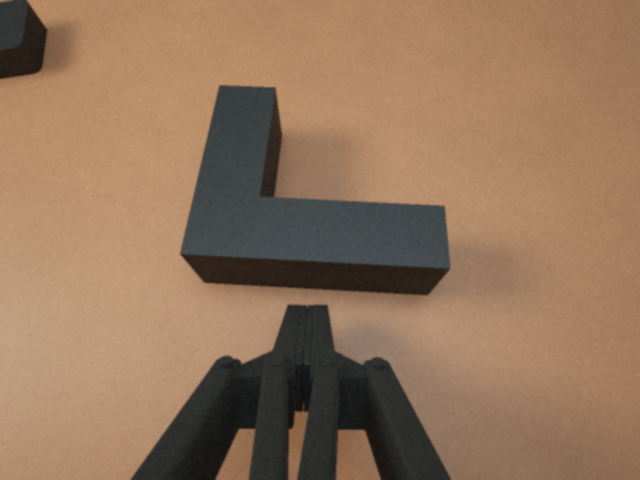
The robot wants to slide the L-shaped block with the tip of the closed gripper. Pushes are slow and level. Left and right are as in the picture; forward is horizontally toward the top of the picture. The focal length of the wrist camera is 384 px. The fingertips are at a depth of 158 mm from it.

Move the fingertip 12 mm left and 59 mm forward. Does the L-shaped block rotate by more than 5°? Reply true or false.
false

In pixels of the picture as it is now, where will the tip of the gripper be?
(285, 201)

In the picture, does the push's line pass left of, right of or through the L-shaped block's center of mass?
Through it

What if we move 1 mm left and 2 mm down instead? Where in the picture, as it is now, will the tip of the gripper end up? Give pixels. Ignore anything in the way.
(305, 325)

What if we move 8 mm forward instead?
(308, 305)
